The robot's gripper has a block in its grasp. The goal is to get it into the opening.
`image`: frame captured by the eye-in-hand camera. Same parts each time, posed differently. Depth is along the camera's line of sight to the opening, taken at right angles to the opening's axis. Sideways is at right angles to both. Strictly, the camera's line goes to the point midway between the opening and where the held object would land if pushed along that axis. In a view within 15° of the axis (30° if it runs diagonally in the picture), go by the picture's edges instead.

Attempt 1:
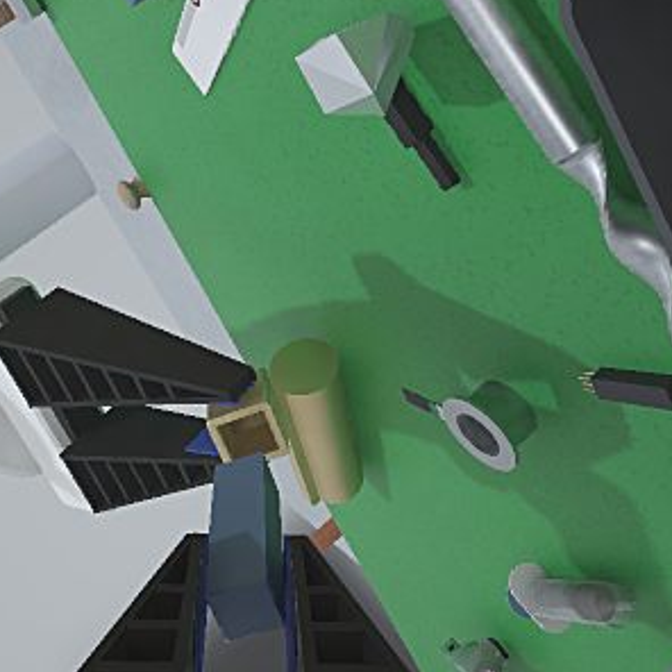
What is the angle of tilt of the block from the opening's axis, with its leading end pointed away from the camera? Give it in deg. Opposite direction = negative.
5

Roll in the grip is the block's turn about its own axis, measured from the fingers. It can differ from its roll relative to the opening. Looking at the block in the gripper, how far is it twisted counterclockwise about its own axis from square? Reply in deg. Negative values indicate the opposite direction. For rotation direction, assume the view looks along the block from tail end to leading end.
20

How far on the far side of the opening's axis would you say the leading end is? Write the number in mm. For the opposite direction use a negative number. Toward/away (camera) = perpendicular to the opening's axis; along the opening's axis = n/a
-3.3

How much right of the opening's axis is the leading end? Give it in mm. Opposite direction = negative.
-1.1

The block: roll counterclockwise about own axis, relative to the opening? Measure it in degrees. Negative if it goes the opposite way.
-1

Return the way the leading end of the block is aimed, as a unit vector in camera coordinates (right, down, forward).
[0.01, -0.42, 0.91]

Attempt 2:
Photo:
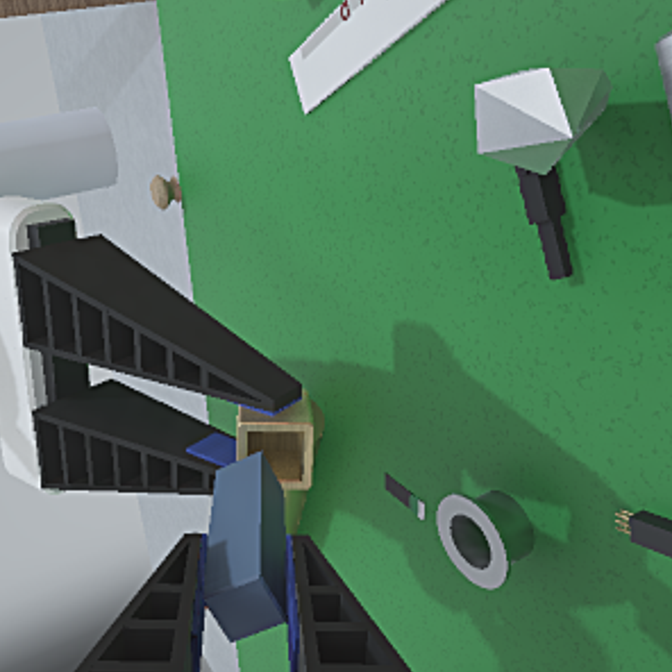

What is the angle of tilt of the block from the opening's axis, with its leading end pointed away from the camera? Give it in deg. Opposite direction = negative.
1

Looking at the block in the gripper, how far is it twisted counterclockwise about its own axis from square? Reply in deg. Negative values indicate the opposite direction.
28

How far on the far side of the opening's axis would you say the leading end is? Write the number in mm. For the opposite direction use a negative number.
6.8

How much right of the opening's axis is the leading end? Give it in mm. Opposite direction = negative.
-7.2

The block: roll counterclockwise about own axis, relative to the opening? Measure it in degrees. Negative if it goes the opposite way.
28

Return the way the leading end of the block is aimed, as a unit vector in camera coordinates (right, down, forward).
[0.03, -0.41, 0.91]

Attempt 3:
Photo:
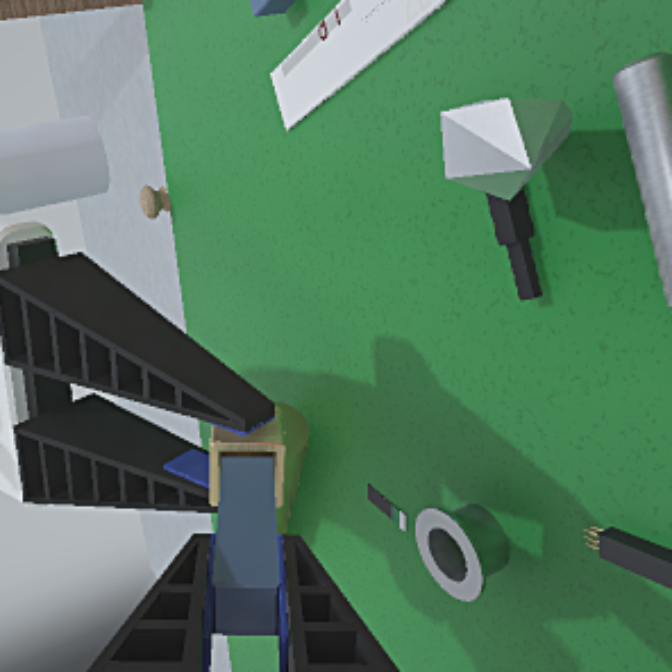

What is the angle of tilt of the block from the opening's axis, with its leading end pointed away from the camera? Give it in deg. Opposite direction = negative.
0

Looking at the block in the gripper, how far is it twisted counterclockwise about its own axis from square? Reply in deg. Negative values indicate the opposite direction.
0

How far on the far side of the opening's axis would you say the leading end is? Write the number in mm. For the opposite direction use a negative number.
0.0

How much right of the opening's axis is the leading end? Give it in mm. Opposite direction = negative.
0.0

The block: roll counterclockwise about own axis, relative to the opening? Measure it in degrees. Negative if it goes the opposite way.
0

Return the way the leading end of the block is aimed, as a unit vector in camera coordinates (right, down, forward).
[0.01, -0.42, 0.91]

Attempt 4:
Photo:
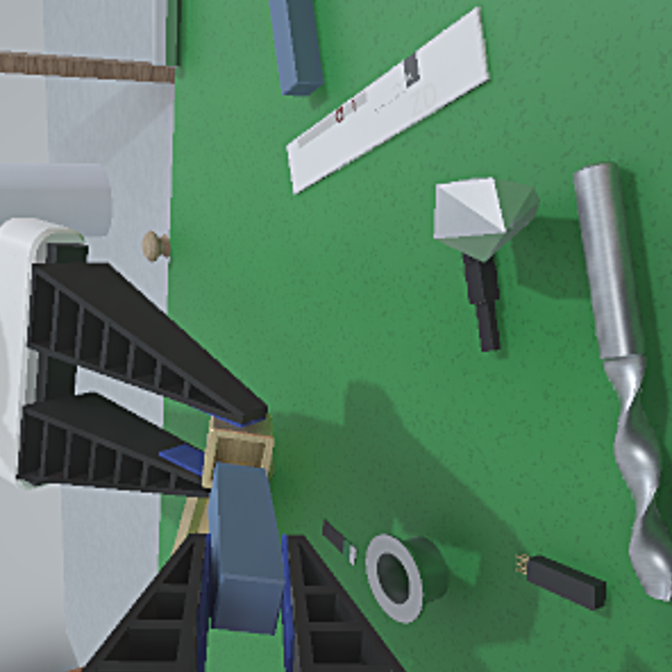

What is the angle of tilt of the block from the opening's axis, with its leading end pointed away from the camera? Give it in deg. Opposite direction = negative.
-2

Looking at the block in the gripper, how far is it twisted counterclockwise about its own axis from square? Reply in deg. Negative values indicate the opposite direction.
-10

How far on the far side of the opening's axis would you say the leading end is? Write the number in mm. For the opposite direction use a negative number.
-5.6

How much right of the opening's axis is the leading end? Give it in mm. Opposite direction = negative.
-0.4

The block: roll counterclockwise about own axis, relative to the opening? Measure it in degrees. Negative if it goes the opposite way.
-1

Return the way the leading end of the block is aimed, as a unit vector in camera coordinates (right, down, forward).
[-0.06, -0.35, 0.94]

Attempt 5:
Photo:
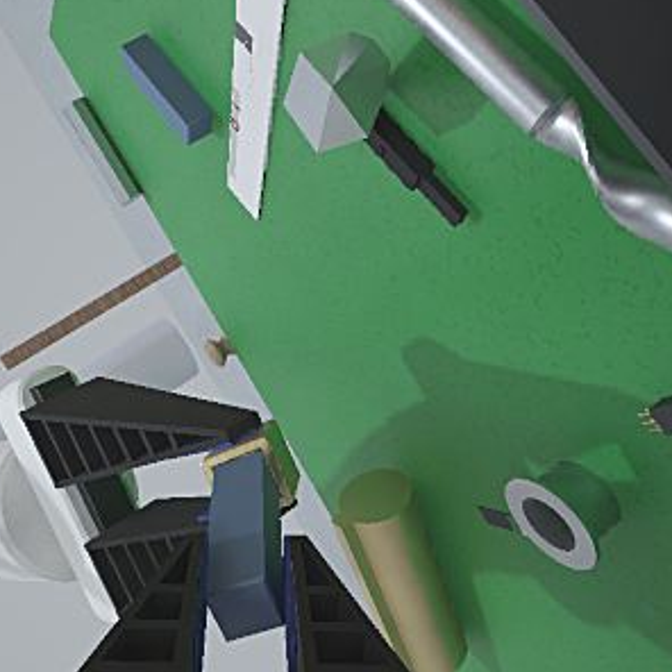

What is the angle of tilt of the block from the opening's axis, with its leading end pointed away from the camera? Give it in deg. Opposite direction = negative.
-9

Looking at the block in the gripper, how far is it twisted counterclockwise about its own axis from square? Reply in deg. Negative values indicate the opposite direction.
21

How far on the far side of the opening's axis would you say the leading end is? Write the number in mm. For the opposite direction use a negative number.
-1.9

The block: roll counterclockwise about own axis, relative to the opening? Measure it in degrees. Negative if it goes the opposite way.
-4

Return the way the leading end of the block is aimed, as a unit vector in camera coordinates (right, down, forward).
[0.01, -0.42, 0.91]

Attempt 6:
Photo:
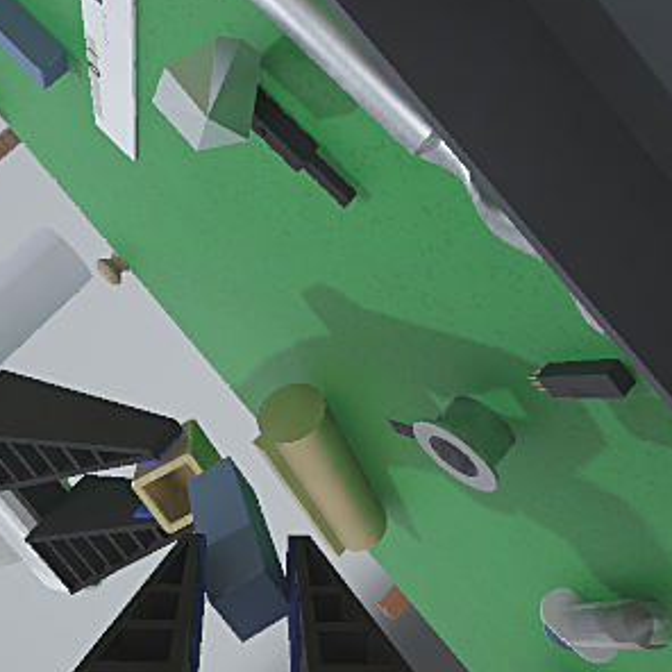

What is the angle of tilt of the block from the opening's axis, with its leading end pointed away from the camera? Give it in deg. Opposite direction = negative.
4

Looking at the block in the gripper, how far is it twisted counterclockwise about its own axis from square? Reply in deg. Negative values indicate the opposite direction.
32

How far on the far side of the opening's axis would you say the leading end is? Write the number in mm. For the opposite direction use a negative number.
-9.4

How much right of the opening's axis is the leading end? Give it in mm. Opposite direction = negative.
12.1

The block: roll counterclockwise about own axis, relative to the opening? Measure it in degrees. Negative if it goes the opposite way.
1

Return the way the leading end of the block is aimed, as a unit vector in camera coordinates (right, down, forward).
[-0.16, -0.35, 0.92]

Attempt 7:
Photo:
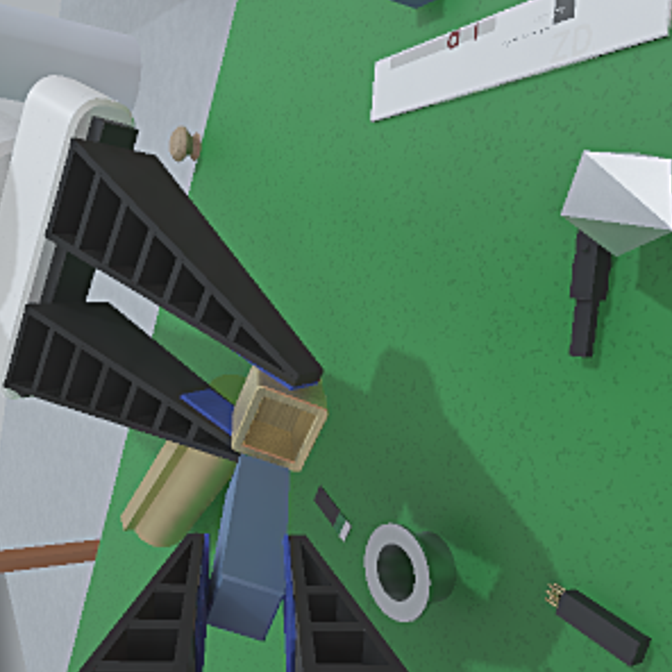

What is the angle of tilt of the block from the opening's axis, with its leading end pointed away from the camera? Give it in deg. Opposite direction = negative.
1

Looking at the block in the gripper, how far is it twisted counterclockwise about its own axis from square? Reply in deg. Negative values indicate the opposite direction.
-17

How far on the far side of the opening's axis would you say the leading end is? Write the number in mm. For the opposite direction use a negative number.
15.4

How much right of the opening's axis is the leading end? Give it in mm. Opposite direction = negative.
-6.8

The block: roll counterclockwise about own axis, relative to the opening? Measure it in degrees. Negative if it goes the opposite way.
4

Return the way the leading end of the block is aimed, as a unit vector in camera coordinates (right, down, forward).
[0.07, -0.40, 0.92]

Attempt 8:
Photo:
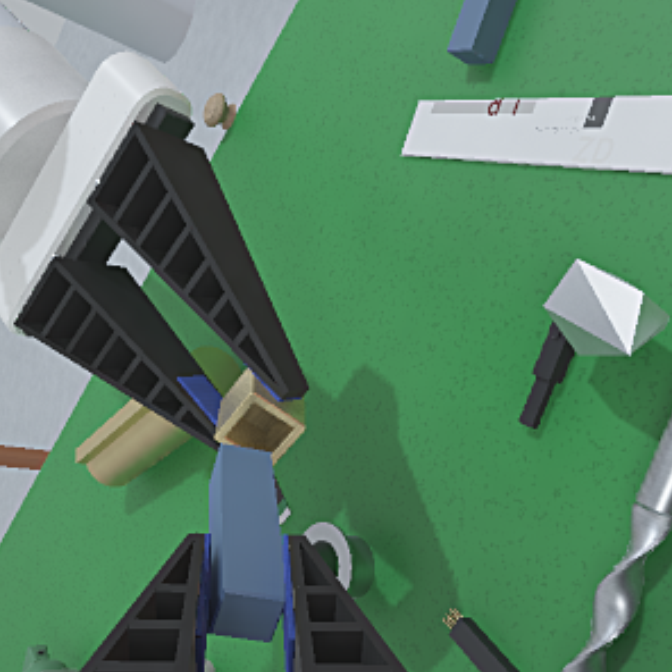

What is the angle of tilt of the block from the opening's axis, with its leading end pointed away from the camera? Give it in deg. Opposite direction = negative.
-2

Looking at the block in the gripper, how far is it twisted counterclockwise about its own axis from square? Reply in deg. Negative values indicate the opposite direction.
-14

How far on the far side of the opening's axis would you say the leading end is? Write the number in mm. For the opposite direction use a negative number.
-3.0

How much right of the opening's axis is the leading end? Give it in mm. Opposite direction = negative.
-5.1

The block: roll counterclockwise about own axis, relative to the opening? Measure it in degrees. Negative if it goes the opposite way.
21

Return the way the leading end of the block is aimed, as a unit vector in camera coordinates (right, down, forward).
[-0.04, -0.51, 0.86]
